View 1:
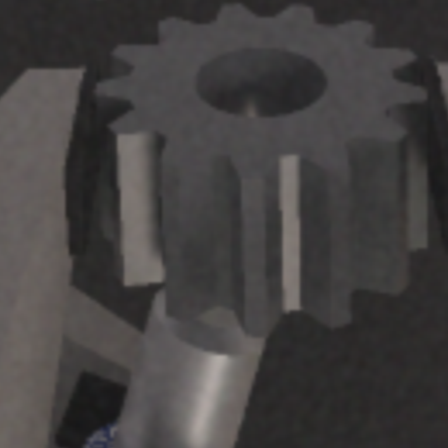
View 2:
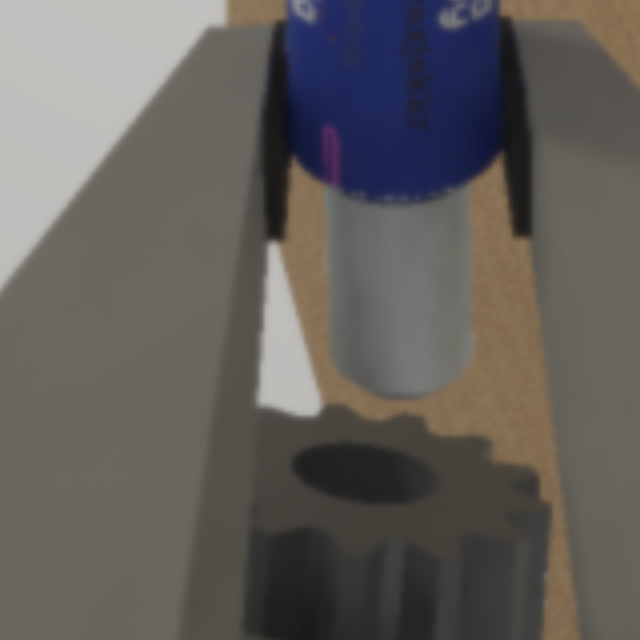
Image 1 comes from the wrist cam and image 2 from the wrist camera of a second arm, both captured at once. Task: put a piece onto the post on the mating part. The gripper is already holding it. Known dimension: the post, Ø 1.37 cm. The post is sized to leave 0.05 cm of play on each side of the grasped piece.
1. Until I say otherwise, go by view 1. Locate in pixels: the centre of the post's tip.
[214, 302]
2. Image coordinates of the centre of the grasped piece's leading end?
[264, 224]
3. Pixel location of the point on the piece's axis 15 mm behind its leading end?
[261, 104]
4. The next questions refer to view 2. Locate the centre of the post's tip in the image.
[401, 367]
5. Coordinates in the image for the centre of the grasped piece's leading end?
[365, 472]
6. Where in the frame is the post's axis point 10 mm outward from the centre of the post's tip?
[404, 462]
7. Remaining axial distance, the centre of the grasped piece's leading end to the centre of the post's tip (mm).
12.7 mm
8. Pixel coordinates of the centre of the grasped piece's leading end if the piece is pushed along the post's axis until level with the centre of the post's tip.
[362, 352]
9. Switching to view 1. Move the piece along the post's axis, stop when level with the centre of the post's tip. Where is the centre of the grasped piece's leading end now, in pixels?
[233, 326]
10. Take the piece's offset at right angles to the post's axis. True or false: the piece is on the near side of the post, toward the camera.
True
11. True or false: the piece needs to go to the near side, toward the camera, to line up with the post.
False
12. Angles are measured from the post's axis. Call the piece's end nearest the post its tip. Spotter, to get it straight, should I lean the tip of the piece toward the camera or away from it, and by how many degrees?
Toward the camera, 10°
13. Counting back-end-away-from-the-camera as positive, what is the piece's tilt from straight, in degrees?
-10 degrees
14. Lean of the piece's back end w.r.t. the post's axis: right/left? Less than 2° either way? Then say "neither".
Left
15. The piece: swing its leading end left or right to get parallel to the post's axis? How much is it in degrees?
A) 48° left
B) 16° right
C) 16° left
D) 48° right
C
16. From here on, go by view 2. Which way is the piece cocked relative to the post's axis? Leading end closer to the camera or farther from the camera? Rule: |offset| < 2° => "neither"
Farther
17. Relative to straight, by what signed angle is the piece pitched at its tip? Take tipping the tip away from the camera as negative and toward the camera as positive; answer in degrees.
-17°
